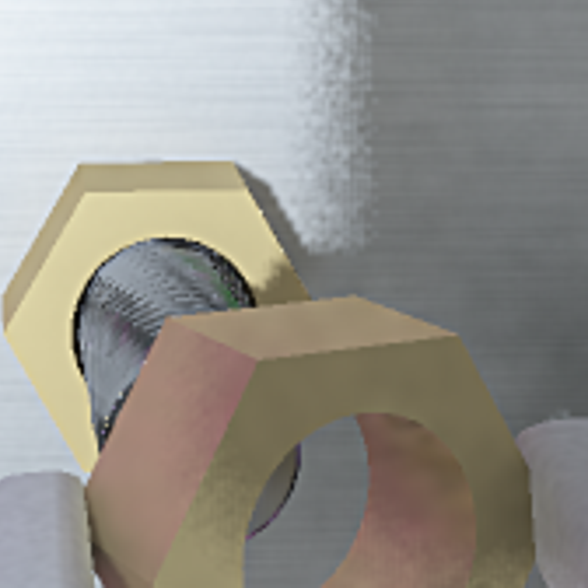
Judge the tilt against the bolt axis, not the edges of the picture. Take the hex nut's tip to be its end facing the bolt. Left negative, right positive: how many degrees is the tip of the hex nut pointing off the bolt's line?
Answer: -21°
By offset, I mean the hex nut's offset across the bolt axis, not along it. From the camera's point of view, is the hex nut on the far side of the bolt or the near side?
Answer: The near side
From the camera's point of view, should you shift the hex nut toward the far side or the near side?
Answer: The far side
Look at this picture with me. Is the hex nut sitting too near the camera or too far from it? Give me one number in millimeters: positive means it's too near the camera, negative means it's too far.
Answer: +1.6 mm
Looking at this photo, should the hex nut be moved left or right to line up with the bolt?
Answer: It should be moved left.
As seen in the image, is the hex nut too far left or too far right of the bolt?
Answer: Too far right
